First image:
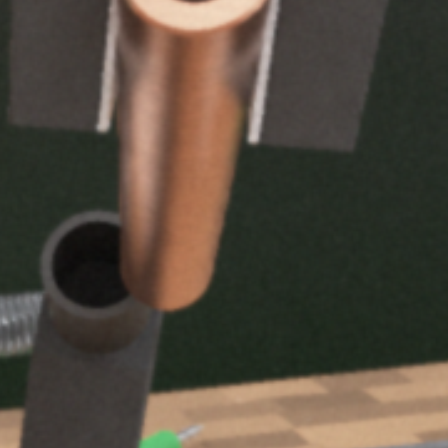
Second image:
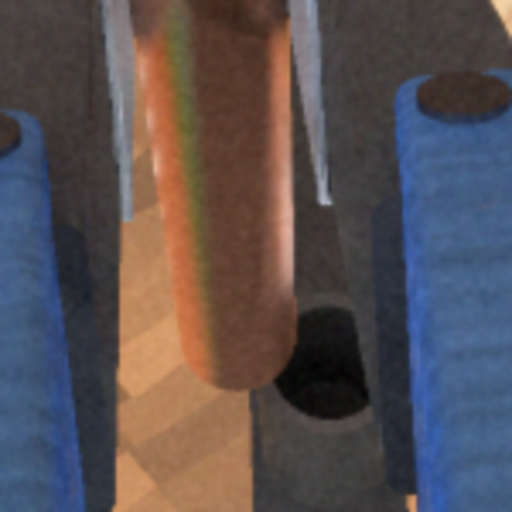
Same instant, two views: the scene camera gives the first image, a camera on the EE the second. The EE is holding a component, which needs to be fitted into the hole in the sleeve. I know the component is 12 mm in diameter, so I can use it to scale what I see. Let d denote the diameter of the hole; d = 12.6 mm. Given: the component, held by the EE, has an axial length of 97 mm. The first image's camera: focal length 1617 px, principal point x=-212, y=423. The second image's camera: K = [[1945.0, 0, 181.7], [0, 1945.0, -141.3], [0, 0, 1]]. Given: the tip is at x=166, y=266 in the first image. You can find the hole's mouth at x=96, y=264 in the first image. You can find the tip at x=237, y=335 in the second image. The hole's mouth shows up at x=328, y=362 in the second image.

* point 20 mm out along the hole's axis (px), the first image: x=94, y=227

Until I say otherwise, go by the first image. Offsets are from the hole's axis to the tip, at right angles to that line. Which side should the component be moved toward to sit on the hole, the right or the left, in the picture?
left

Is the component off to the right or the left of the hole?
It's off to the right.

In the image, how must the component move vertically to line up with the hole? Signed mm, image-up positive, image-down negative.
+2 mm

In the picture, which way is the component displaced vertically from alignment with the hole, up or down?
Down
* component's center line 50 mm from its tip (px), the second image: x=218, y=112
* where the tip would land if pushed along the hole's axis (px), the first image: x=165, y=278
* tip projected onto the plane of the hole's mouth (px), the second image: x=239, y=360
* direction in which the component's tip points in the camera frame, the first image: [0.20, 0.14, 0.97]
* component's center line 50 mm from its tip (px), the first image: x=177, y=151

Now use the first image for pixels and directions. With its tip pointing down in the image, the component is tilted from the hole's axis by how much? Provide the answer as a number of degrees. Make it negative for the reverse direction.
0.0
